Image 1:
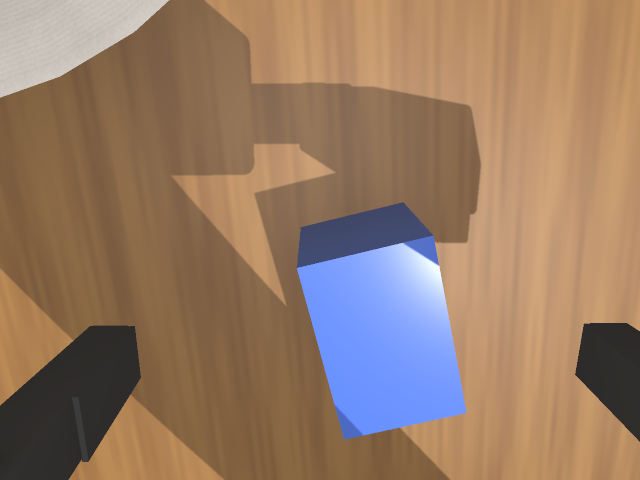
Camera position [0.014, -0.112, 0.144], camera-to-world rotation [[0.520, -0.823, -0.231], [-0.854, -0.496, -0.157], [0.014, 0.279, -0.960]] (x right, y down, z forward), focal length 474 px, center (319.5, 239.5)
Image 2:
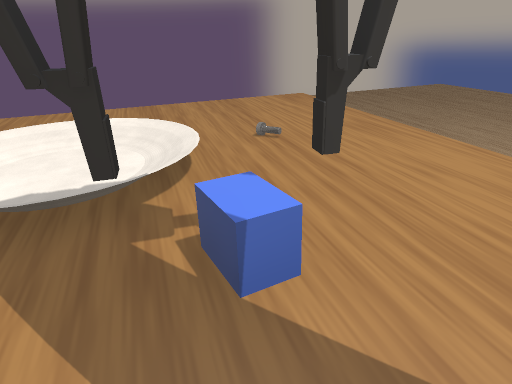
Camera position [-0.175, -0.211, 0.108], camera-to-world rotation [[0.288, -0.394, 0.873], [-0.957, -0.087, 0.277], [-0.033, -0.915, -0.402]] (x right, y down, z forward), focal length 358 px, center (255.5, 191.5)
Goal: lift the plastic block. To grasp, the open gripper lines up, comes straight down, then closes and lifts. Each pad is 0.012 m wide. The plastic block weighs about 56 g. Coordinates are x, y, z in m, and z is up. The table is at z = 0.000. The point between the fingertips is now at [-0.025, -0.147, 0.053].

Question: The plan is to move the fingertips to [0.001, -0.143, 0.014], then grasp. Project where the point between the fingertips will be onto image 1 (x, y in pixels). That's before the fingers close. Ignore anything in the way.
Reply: [384, 203]

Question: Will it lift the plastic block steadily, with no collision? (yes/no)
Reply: no

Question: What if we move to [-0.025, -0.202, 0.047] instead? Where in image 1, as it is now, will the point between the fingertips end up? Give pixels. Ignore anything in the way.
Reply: [546, 442]

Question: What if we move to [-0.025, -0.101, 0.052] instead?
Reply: [166, 240]

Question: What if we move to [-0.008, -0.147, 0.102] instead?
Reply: [485, 458]
